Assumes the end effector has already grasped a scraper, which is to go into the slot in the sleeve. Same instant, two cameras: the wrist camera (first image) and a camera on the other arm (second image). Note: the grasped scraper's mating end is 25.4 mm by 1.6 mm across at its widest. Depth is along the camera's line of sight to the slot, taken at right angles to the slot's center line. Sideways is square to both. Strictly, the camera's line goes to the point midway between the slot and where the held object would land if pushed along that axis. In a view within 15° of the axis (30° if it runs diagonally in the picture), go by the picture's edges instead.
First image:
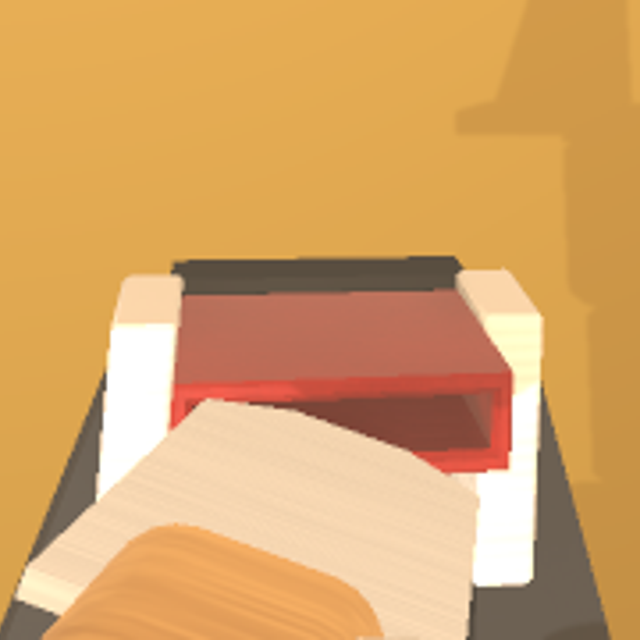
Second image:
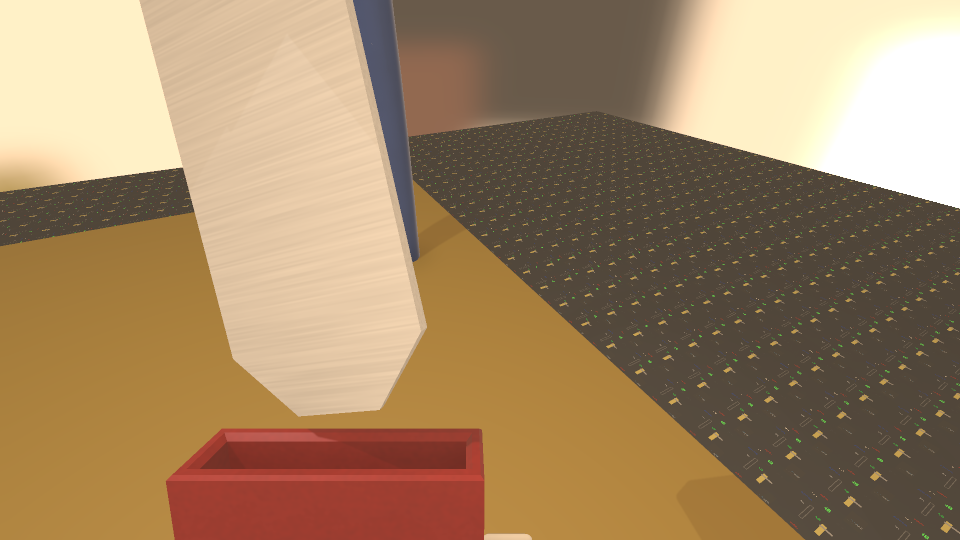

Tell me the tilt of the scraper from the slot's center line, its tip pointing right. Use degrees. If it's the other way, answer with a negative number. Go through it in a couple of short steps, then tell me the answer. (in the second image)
Tip at (339, 411)
30 mm back along its center line: (275, 150)
If it were straight, that would be at (322, 138)
The difference has a component of 50.5 px left
At about 10.4 px/mm, that's 50.5 / 10.4 = 4.9 mm
Its rear end leans asin(4.9 / 30) = 9° that way, so its tip points right
=> 9
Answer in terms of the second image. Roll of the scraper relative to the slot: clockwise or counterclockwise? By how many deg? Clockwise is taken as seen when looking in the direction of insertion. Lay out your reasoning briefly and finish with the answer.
Across its tip, its midline runs from (300, 414) to (381, 408)
Matched to the slot, that would run from (292, 421) to (386, 401)
So it's rolled about 16° clockwise
=> 16° clockwise
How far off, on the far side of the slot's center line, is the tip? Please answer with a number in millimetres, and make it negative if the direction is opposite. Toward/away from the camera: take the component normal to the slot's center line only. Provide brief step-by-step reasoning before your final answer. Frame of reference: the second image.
The second image: tip at (339, 411), slot at (339, 449)
The first image: tip at (349, 435), slot at (345, 429)
Let g be the gap along the axis, d the offset away from the second image's camera, and s the offset to the right in the second image
s ≈ 0.3 mm
In the second image it looks 3.9 mm out along the axis: 0.83 g + 0.56 d = 3.9
In the first image it looks 0.6 mm out along the axis: 0.32 g - 0.95 d - 0.03 s = 0.6
Solving: g = 4.2 mm, d = 0.8 mm
=> 0.8
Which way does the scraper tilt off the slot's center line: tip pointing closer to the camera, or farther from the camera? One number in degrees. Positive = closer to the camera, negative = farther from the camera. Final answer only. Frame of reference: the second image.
10
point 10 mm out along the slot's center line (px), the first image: (355, 468)
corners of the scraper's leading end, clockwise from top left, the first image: (295, 411), (407, 451), (405, 460), (292, 420)
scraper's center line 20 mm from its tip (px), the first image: (320, 493)
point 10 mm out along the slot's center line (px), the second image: (334, 367)
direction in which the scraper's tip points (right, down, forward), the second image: [0.21, 0.98, 0.06]
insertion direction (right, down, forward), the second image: [0.00, 0.99, 0.17]
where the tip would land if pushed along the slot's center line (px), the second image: (341, 445)
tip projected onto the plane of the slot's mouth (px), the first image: (345, 420)
